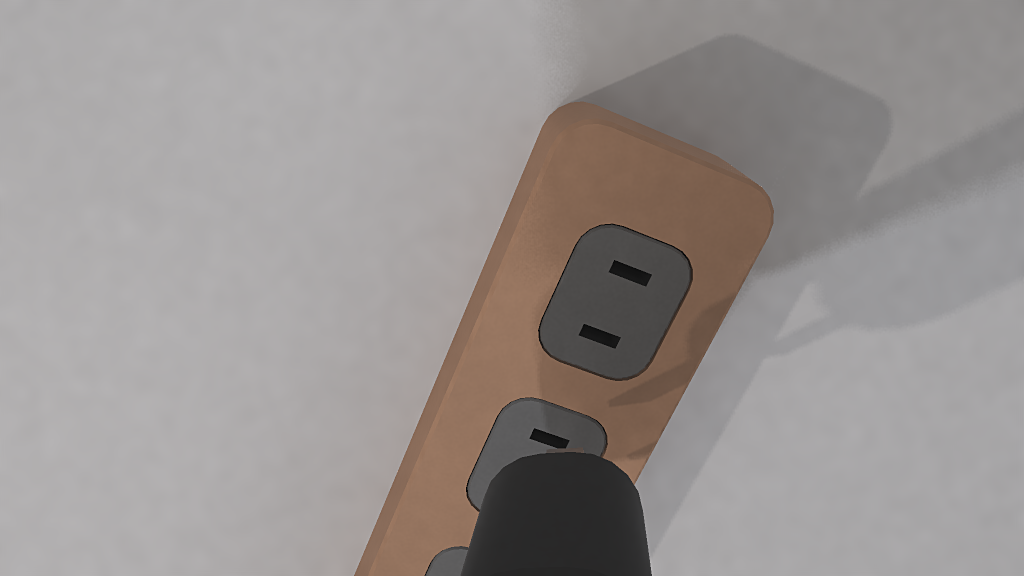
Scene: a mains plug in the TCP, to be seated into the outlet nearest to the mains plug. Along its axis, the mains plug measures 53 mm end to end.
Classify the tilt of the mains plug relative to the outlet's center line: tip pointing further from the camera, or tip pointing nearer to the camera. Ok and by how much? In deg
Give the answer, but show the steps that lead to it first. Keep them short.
Tip at [568, 485]
20 mm back along its center line: [564, 543]
If it were straight, that would be at [580, 563]
The difference has a component of 19.9 px nearer to the camera
At about 5.41 px/mm, that's 19.9 / 5.41 = 3.7 mm
Its rear end leans asin(3.7 / 20) = 11° that way, so its tip points further from the camera
Final answer: further, 11 degrees

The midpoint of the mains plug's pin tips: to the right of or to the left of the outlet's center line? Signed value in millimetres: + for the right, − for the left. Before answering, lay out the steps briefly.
Tip at [568, 485], outlet at [536, 466]
Gap along the axis ≈ 10.3 mm
Pushed straight in, it lands at [562, 453]
Its miss has a component of 28.2 px to the right
Scale that way ≈ 5.33 px/mm
Offset = 28.2 / 5.33 = 5.3 mm
Final answer: 5.3

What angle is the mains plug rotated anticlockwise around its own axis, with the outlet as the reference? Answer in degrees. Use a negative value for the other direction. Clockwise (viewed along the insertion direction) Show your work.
Across its tip, its midline runs from [550, 486] to [586, 485]
Matched to the outlet, that would run from [551, 478] to [584, 493]
So it's rolled about 28° anticlockwise
Final answer: 28

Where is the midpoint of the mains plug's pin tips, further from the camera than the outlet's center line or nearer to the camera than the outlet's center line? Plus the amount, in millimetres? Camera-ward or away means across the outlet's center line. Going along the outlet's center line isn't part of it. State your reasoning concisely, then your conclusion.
Tip at [568, 485], outlet at [536, 466]
Gap along the axis ≈ 10.3 mm
Pushed straight in, it lands at [562, 453]
Its miss has a component of 9.5 px nearer to the camera
Scale that way ≈ 4.57 px/mm
Offset = 9.5 / 4.57 = 2.1 mm
Final answer: nearer, 2.1 mm

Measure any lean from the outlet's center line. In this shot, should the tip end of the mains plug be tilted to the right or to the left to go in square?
It should be tilted to the left.

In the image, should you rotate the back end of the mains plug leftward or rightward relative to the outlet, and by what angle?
Rightward, 6°

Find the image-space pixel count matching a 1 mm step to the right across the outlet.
5.3

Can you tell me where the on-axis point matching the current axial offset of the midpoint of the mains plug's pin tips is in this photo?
[539, 499]
